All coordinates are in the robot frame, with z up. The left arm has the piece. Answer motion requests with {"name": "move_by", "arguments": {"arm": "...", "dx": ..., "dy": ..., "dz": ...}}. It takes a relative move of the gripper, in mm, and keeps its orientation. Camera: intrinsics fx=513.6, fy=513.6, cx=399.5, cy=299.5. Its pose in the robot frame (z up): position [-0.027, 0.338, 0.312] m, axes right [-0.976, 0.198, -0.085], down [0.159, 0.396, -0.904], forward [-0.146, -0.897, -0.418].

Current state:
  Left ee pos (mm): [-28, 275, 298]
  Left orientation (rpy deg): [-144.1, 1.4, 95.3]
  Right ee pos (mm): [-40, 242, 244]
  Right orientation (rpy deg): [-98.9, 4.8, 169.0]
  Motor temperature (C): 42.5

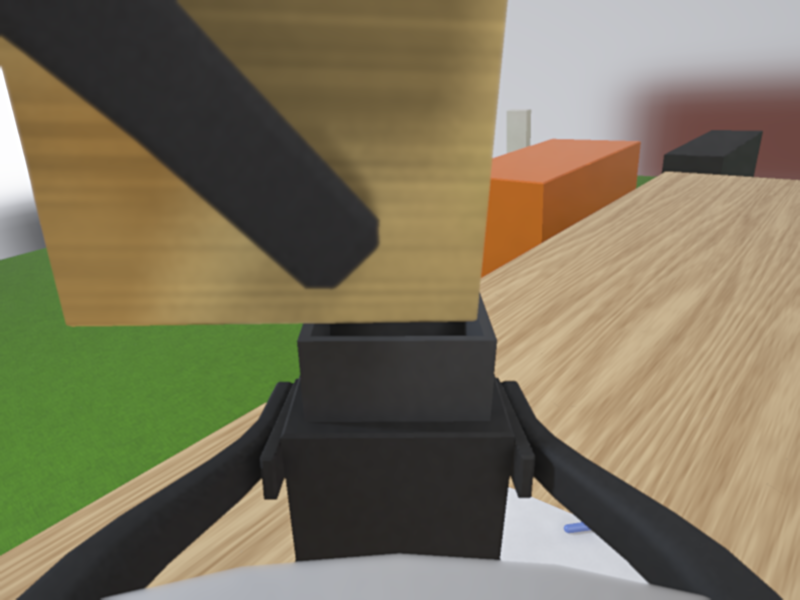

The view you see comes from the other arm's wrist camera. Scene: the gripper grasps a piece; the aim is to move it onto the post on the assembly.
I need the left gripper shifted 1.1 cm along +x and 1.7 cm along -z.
{"name": "move_by", "arguments": {"arm": "left", "dx": 11, "dy": 0, "dz": -17}}

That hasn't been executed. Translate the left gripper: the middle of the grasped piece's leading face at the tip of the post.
{"name": "move_by", "arguments": {"arm": "left", "dx": -16, "dy": -25, "dz": -20}}
